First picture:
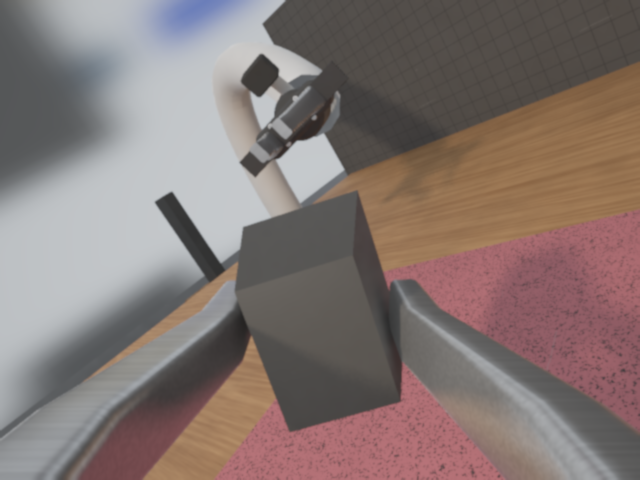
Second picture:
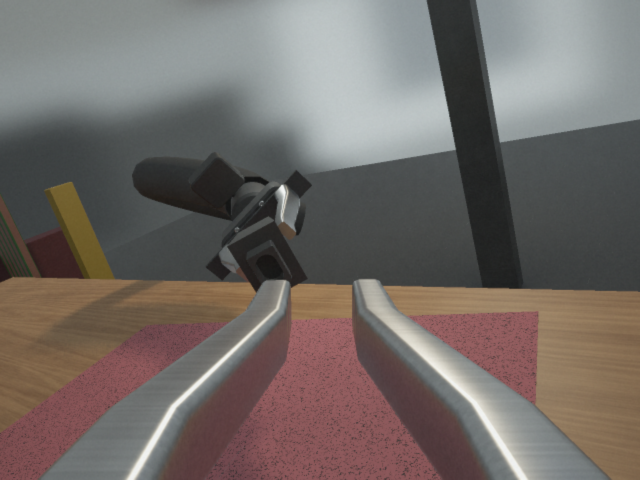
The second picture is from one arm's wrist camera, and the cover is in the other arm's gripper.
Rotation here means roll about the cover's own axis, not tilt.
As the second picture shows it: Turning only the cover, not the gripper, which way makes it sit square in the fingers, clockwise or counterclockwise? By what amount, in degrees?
Counterclockwise, 18°
